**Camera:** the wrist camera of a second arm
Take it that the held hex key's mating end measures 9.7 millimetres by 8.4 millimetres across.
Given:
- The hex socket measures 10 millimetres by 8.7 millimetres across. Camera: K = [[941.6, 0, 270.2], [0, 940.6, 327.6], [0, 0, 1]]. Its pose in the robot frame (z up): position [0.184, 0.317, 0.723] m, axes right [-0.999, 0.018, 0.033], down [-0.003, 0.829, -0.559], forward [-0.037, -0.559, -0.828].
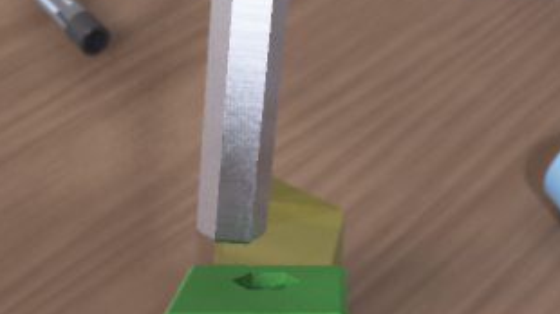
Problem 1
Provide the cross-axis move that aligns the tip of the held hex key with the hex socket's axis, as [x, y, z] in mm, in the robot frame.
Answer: [-4.9, 0.0, 0.2]
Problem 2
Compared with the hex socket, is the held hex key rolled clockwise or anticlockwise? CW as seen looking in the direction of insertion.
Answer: Anticlockwise
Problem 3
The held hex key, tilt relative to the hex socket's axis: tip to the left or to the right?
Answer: Left
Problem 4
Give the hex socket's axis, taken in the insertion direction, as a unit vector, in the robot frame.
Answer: [-0.03, 0.60, -0.80]
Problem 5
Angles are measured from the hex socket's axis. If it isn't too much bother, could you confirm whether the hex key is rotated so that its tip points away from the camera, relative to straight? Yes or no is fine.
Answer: Yes
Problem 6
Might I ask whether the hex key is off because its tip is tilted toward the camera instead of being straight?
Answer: No
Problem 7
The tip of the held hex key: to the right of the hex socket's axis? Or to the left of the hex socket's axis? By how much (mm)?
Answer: Left, 4.9 mm
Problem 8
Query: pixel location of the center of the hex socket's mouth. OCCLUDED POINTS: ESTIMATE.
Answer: [266, 280]
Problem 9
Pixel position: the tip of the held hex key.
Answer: [230, 234]
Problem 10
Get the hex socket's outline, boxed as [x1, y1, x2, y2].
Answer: [233, 272, 299, 289]
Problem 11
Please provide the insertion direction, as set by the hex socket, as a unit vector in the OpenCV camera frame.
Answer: [0.01, 0.95, 0.32]
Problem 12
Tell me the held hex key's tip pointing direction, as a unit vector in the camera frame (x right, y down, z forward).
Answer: [-0.10, 0.90, 0.42]
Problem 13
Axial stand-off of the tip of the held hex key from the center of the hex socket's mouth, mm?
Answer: 6.8 mm
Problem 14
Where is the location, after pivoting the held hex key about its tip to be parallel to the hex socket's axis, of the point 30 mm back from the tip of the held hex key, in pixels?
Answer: [224, 9]
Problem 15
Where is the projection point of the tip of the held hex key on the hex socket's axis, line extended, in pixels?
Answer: [265, 233]
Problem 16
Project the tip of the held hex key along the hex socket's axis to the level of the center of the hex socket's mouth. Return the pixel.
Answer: [232, 281]
